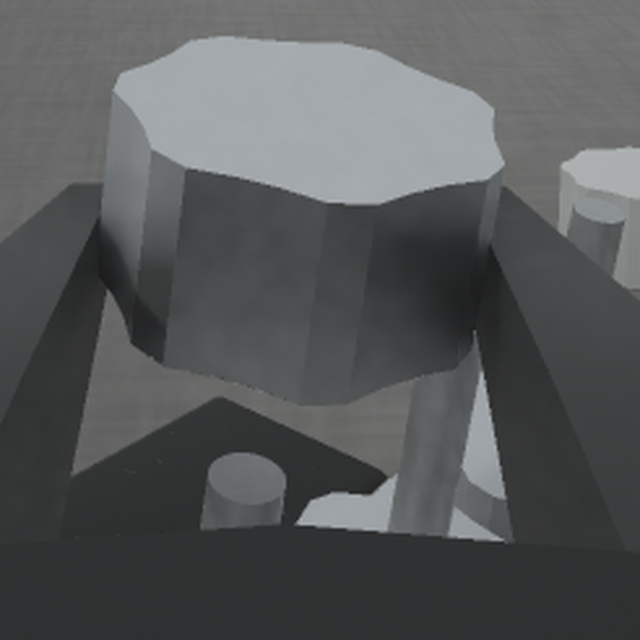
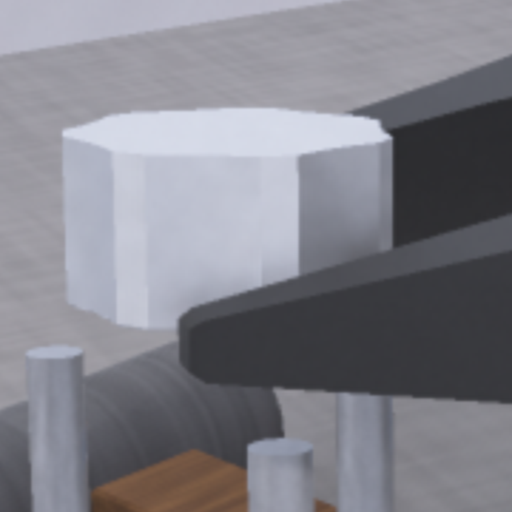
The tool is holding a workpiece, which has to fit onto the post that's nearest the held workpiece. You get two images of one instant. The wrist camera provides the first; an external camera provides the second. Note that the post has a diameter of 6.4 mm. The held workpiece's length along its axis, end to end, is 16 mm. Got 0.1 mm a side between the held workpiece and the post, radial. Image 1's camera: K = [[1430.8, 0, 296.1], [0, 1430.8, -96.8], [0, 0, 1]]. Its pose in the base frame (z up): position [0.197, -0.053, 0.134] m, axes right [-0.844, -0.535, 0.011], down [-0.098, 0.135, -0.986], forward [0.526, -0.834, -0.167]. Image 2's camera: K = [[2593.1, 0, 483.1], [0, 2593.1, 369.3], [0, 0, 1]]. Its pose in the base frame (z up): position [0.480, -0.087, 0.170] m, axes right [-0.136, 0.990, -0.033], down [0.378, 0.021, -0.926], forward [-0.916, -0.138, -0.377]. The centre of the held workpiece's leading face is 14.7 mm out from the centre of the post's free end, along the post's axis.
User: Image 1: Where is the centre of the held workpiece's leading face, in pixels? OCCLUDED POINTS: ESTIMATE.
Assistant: (287, 291)

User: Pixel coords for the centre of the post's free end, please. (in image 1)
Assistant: (247, 477)

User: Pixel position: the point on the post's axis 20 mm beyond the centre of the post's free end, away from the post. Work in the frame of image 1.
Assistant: (280, 255)

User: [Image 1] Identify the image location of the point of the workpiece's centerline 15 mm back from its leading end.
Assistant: (311, 120)

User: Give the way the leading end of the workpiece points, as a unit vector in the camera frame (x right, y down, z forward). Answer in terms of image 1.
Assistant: [-0.13, 0.96, 0.26]

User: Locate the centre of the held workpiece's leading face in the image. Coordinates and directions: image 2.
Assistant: (232, 298)

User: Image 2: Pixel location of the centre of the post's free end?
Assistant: (280, 447)

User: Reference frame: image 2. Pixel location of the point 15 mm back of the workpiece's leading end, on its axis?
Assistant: (229, 141)

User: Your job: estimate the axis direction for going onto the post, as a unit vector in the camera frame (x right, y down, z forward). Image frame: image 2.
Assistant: [0.00, 0.97, 0.23]

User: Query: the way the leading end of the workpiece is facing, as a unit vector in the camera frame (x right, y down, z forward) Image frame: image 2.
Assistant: [-0.01, 0.97, 0.24]

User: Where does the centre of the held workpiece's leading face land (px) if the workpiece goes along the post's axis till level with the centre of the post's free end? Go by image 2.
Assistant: (236, 448)

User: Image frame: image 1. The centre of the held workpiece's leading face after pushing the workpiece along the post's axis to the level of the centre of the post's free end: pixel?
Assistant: (263, 448)

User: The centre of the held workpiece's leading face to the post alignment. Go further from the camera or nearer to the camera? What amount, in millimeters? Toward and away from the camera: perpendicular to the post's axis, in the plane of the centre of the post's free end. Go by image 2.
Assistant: further, 0.2 mm

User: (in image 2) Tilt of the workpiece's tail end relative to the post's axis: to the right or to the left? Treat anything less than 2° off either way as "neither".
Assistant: neither

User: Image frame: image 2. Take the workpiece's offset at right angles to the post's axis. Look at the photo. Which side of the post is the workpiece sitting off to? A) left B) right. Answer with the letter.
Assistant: A
